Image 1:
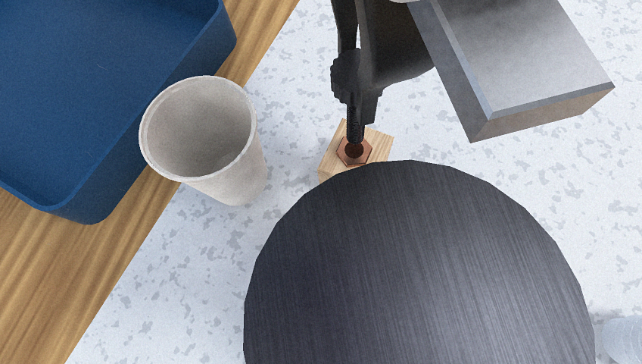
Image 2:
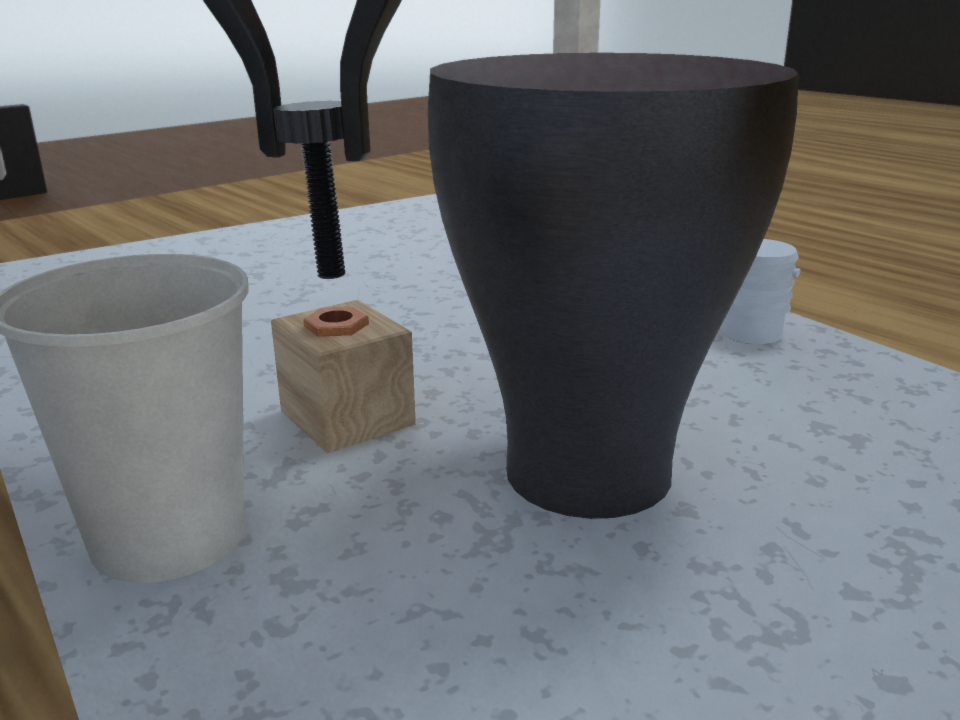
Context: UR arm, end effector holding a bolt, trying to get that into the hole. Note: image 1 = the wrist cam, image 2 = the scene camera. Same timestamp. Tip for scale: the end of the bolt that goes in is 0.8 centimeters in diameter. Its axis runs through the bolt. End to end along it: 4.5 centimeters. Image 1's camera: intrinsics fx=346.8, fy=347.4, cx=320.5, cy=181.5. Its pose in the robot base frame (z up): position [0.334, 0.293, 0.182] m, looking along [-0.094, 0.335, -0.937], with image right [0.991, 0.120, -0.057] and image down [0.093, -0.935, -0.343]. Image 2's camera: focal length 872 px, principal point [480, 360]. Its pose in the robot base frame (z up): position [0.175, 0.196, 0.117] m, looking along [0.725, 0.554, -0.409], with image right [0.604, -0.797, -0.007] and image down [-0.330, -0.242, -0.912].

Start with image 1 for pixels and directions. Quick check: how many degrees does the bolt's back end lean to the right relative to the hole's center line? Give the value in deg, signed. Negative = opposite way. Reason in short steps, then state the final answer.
Tip at [355, 137]
30 mm back along its center line: [357, 97]
If it were straight, that would be at [357, 100]
The difference has a component of 1.1 px to the left
At about 2.67 px/mm, that's 1.1 / 2.67 = 0.4 mm
Its back end leans asin(0.4 / 30) = 1° that way, so its tip points to the right
Answer: -1
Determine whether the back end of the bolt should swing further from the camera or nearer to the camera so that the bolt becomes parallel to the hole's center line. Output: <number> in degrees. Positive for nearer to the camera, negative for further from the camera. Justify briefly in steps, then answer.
If it were straight, the bolt would be seen about 27° from end-on
It's seen about 30° from end-on
Its back end leans 30 - 27 = 3° further from the camera, so its tip points nearer to the camera
Answer: 3
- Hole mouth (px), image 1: [354, 149]
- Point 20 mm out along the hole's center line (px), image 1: [355, 129]
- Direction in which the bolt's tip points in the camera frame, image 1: [0.07, 0.38, 0.92]
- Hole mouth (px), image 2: [335, 316]
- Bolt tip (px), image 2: [331, 275]
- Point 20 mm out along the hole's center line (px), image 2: [330, 247]
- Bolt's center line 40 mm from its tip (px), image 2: [313, 126]
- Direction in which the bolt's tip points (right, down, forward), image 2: [0.05, 0.92, 0.40]
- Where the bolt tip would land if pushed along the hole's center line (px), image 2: [334, 316]
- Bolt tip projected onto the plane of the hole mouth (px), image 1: [354, 148]
